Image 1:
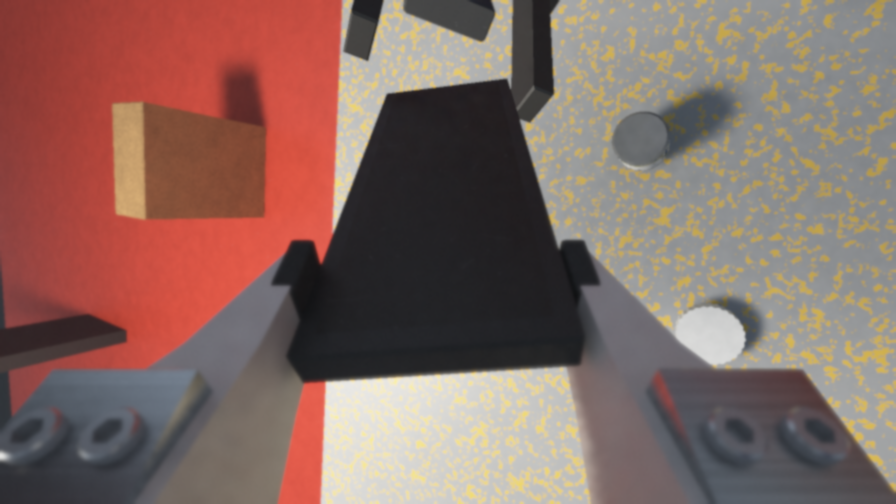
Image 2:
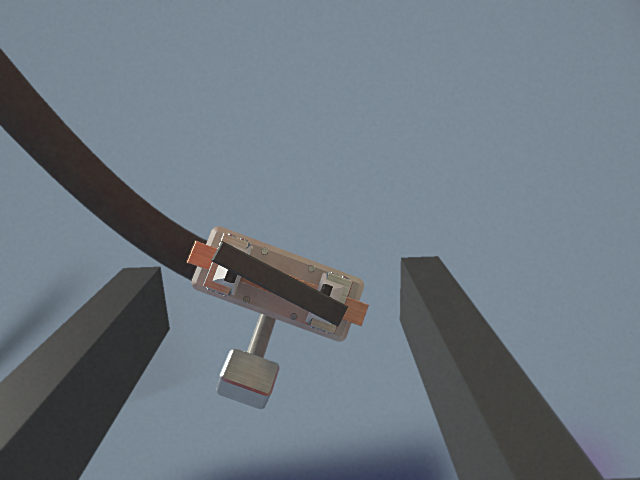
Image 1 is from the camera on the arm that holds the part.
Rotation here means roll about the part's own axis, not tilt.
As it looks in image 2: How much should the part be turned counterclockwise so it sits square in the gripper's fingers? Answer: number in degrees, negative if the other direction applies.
+7
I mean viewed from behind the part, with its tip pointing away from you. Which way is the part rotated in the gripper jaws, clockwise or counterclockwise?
Counterclockwise
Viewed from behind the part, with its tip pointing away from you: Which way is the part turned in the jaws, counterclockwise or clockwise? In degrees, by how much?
7° counterclockwise
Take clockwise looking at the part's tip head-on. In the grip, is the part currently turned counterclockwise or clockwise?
Clockwise
